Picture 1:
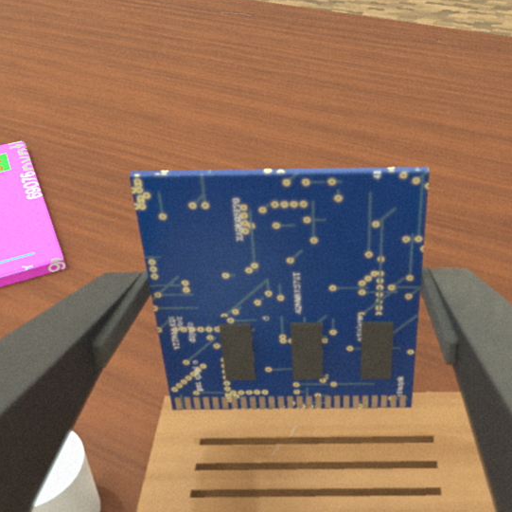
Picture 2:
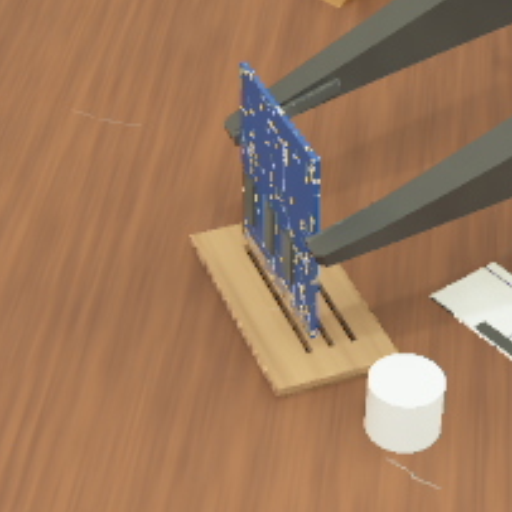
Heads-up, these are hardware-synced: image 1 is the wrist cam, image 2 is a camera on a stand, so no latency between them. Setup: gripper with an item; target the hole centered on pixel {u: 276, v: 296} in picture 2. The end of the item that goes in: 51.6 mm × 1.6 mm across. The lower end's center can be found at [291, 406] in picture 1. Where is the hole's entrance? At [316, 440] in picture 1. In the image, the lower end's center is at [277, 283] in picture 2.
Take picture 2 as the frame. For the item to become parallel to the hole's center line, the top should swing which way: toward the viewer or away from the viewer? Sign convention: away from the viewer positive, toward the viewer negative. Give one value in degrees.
-1

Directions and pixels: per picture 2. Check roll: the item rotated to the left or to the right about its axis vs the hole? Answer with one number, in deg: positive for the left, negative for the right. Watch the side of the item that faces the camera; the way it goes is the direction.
-1

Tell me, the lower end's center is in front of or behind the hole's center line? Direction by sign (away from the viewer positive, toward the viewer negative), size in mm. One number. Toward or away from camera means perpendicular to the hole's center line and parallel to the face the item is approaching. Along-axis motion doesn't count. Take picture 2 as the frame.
-5.2
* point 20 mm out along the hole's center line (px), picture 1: [312, 375]
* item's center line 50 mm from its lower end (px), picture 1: [281, 212]
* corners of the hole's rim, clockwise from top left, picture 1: [201, 438], [432, 435], [433, 442], [200, 445]
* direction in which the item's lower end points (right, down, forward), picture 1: [0.02, 0.83, 0.56]
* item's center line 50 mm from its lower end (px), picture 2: [278, 136]
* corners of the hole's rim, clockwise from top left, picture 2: [242, 245], [248, 244], [312, 350], [306, 352]
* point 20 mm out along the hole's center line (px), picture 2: [277, 242]
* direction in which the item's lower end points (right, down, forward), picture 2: [0.00, 0.77, 0.64]
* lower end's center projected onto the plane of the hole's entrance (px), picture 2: [277, 307]
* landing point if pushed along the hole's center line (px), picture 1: [294, 434]
